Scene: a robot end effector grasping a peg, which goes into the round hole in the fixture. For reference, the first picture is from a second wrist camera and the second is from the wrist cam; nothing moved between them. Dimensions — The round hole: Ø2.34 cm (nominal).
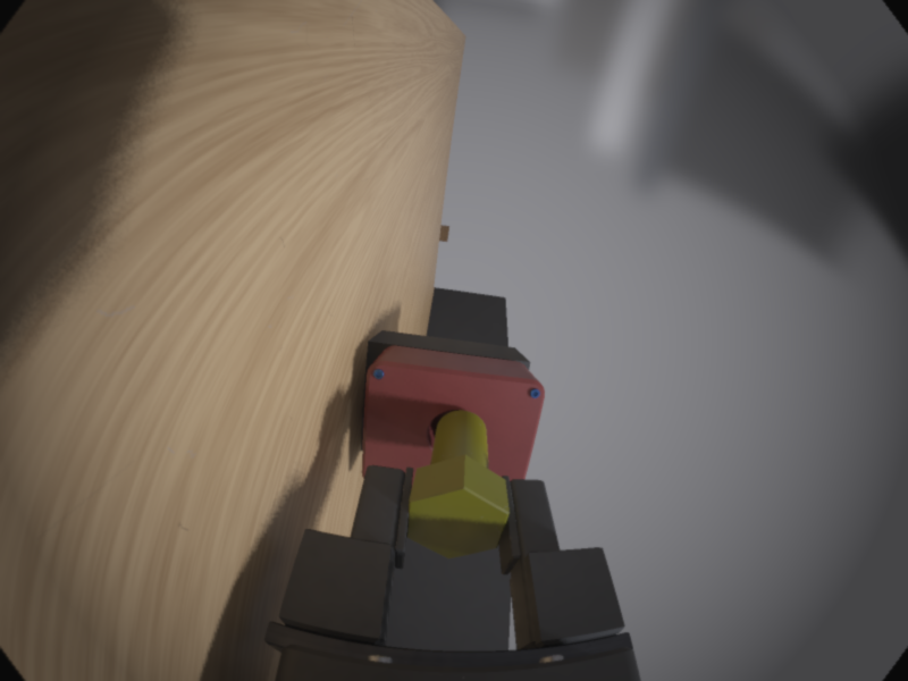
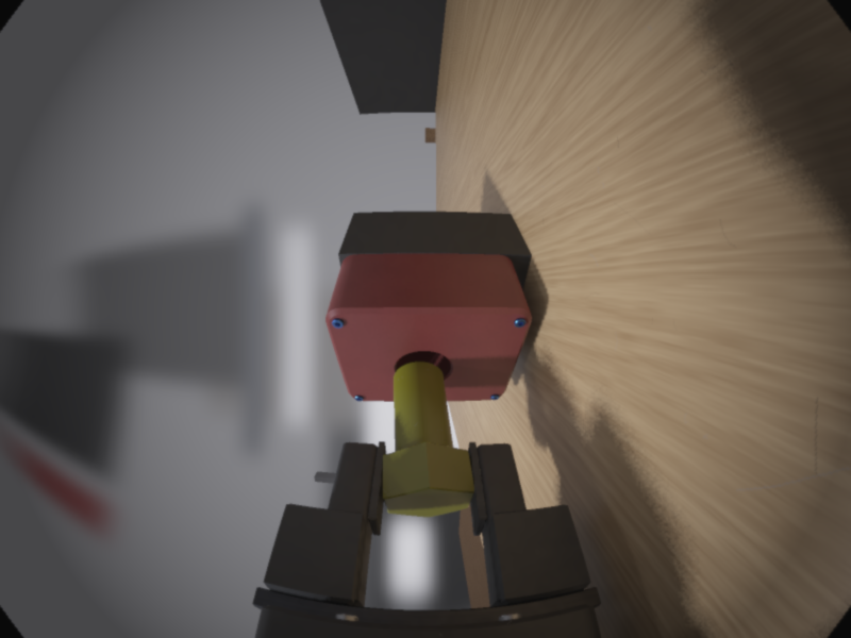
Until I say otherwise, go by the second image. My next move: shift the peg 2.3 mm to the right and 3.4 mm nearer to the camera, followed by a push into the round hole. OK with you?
No. Tilt the peg's tail end 3° to the left and 6° further from the camera, pivoting on its tip. Then make that move, and push it straight in.
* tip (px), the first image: (461, 432)
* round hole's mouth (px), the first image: (454, 436)
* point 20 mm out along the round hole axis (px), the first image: (456, 458)
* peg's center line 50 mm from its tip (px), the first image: (456, 515)
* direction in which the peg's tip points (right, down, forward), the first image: [0.05, -0.27, 0.96]
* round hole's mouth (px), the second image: (423, 369)
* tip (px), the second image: (418, 379)
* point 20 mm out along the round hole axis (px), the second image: (424, 410)
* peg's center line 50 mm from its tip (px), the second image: (427, 490)
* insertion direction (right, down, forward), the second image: [-0.02, -0.71, 0.71]
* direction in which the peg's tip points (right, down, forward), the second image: [-0.08, -0.62, 0.78]
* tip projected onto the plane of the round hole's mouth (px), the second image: (418, 373)
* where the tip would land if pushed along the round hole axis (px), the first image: (461, 429)
